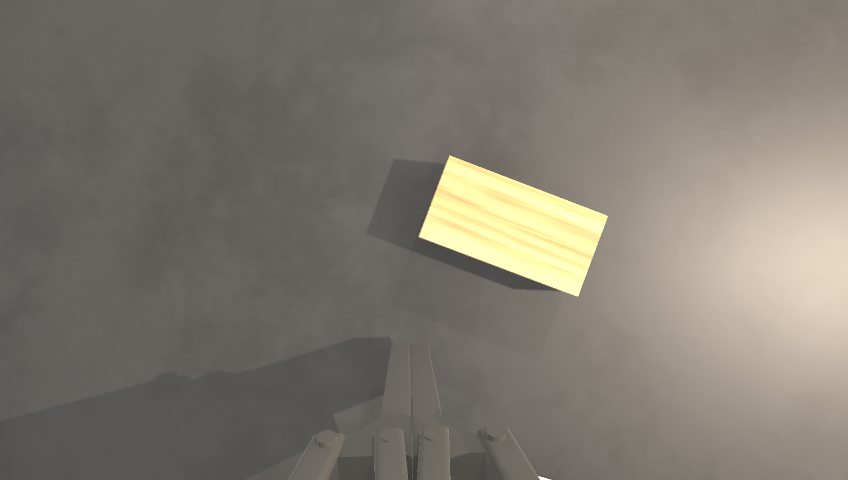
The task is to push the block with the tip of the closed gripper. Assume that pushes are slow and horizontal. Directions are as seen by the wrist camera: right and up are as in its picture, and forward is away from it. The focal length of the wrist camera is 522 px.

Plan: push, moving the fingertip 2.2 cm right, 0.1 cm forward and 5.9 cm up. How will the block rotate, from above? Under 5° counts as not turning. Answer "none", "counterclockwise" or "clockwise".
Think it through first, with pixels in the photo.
The push goes from [410, 369] to [478, 190].
In the photo, it goes mostly up.
The center of mass is at [508, 227].
The push's line passes left of the center of mass.
Pushing up, left of the center of mass, turns it clockwise.
Answer: clockwise
